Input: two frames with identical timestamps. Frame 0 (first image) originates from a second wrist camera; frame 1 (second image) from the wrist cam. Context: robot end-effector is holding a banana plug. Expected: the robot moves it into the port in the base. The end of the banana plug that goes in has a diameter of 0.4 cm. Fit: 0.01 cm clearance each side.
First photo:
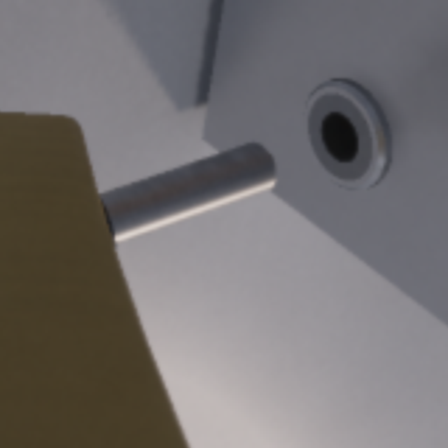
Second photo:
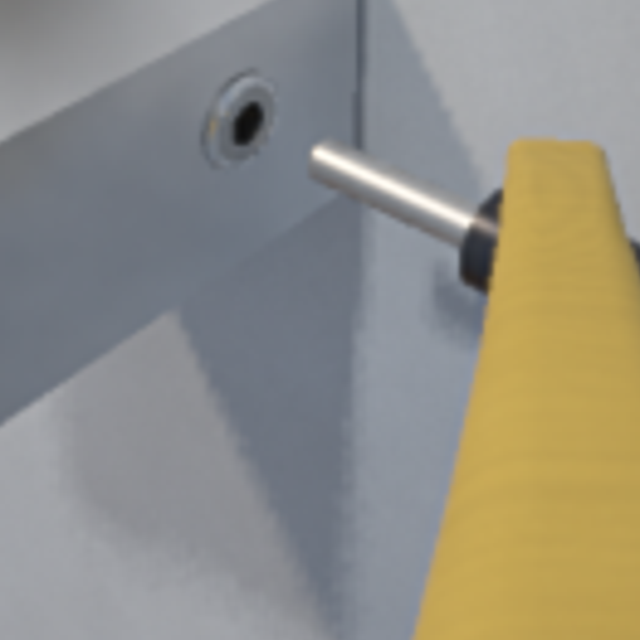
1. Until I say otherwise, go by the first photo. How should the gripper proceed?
It's lined up and straight, so guide it straight in.
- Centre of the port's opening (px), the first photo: [340, 137]
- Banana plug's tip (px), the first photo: [264, 164]
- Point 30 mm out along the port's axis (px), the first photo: [36, 248]
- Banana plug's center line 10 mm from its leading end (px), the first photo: [164, 199]
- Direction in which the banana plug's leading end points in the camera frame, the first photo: [0.83, -0.25, 0.50]
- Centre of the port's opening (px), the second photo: [247, 124]
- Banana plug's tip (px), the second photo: [318, 157]
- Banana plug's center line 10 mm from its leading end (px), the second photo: [411, 200]
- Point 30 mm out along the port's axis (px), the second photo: [530, 253]
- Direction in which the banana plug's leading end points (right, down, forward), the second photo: [-0.83, -0.36, 0.43]
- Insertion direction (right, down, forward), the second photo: [-0.82, -0.36, 0.44]
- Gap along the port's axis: 8.1 mm
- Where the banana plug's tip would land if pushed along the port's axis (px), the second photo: [247, 124]
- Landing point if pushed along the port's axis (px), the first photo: [340, 137]
